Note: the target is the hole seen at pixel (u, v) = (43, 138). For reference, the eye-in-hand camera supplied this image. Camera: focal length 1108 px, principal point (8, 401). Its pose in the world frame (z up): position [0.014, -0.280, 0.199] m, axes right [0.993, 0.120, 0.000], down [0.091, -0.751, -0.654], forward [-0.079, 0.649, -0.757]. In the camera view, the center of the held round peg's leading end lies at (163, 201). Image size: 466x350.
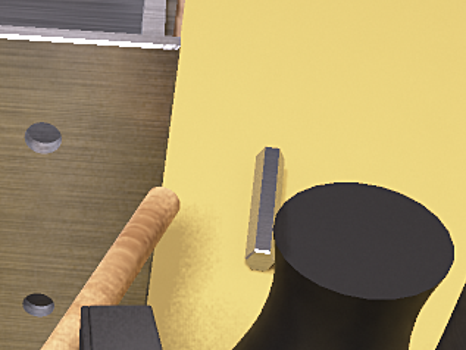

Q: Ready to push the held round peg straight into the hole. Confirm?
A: No. Tilt the held round peg's rear end 21° right, pivoting on its tip. Shift the held round peg 18 mm left and 3 mm toward the camera. Then slide it straight in.

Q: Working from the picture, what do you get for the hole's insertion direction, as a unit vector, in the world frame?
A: [0.00, 1.00, 0.00]

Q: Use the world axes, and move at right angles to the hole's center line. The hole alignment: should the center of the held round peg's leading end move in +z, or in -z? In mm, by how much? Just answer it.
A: +z, 3 mm

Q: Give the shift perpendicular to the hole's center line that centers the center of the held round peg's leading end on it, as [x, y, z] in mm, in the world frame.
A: [-17.6, 0.0, 3.1]
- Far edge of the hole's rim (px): (42, 153)
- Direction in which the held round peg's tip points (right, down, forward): [0.46, -0.68, 0.57]
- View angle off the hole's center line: 36°
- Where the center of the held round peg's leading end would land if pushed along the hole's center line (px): (165, 165)
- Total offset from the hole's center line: 18 mm
